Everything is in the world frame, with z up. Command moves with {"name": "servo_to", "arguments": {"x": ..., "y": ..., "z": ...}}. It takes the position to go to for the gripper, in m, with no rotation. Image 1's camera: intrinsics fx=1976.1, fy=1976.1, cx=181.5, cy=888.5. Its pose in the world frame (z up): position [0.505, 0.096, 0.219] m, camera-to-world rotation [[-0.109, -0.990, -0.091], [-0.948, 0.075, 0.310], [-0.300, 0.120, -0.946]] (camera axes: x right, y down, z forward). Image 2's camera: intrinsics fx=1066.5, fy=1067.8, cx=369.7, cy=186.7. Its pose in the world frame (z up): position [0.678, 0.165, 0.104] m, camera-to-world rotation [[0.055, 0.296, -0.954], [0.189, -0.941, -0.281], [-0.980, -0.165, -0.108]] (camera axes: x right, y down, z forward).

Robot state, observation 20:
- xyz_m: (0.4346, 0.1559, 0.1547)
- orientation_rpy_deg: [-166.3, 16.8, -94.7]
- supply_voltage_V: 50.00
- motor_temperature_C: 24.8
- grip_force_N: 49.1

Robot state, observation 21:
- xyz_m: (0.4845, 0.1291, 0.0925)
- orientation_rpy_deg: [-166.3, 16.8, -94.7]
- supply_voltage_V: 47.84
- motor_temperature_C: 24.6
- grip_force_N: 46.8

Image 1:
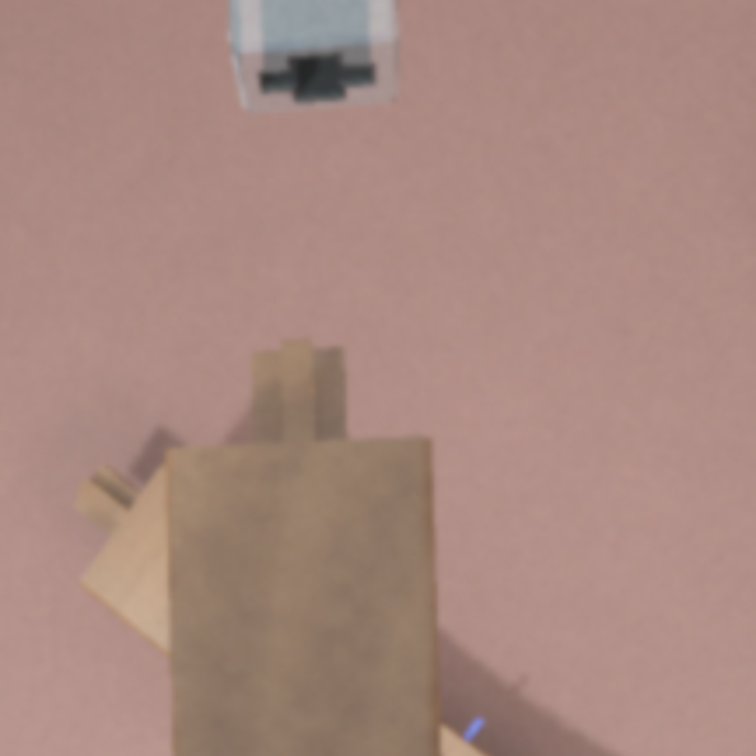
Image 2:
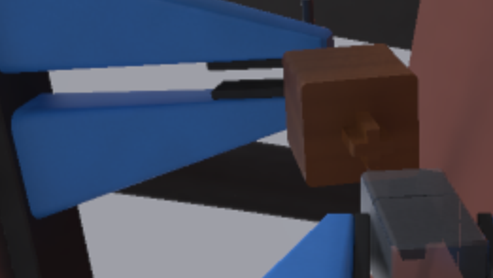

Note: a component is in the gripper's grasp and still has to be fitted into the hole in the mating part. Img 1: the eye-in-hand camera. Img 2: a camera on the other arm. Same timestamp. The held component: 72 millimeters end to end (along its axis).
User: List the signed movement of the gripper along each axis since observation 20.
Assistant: (0.0499, -0.0268, -0.0622)

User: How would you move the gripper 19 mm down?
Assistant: {"name": "servo_to", "arguments": {"x": 0.4845, "y": 0.1291, "z": 0.0735}}
